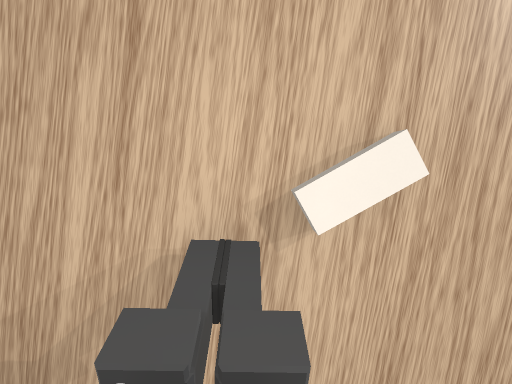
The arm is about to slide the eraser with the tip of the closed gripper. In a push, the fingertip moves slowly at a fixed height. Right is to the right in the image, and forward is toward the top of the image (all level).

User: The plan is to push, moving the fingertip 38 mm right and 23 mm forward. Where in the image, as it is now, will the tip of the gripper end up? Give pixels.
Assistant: (312, 205)

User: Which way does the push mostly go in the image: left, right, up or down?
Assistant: right

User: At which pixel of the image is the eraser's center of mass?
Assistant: (357, 182)

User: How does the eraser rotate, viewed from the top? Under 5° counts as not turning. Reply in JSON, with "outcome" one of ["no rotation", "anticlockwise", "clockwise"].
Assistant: {"outcome": "no rotation"}

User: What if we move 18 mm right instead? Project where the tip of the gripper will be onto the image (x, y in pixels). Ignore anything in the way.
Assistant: (266, 256)

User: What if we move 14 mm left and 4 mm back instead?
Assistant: (195, 265)

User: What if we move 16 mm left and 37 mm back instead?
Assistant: (191, 336)
